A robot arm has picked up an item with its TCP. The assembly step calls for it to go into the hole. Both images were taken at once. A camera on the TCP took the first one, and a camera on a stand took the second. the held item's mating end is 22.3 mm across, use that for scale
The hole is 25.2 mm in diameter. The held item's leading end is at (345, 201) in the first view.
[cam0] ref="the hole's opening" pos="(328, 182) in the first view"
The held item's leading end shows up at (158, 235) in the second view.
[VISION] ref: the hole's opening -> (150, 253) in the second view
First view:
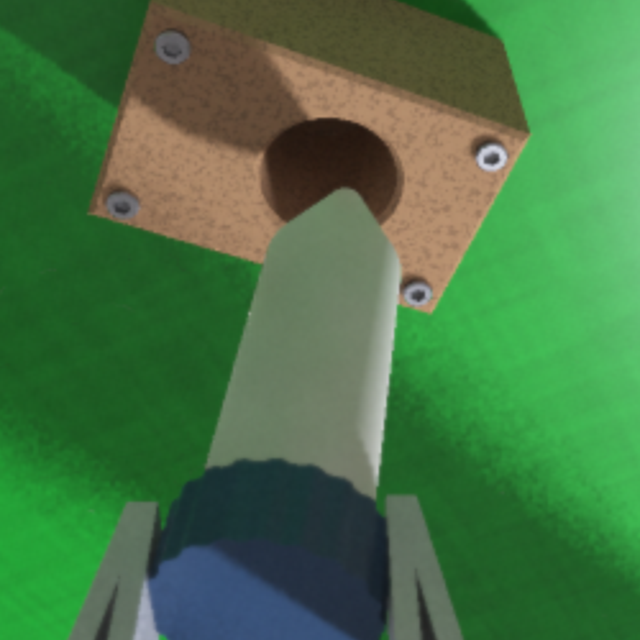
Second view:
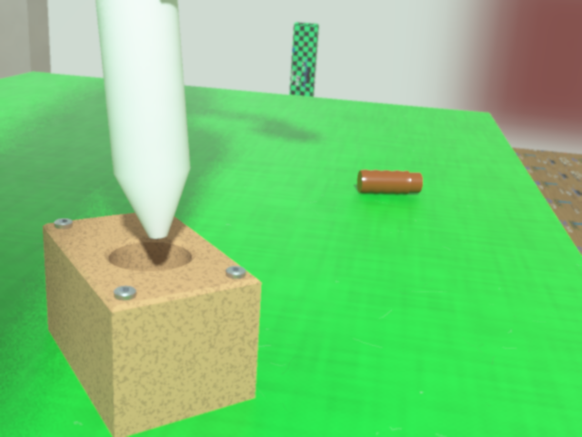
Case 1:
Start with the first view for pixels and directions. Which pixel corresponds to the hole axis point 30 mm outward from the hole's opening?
(329, 283)
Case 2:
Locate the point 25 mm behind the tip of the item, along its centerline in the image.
(328, 287)
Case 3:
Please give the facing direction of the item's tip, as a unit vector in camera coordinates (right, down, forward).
[0.08, -0.61, 0.79]
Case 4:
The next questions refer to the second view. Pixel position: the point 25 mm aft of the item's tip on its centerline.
(150, 153)
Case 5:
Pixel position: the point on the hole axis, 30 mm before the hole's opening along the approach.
(150, 158)
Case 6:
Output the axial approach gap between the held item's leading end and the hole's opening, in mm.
6.6
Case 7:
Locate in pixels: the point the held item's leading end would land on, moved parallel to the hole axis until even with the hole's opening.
(158, 255)
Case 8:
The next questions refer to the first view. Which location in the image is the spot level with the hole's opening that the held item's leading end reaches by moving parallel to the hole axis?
(345, 181)
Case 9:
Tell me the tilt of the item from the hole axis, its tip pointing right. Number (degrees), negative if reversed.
7
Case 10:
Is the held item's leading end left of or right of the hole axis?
right
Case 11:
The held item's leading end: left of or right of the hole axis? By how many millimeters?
3.1 mm right
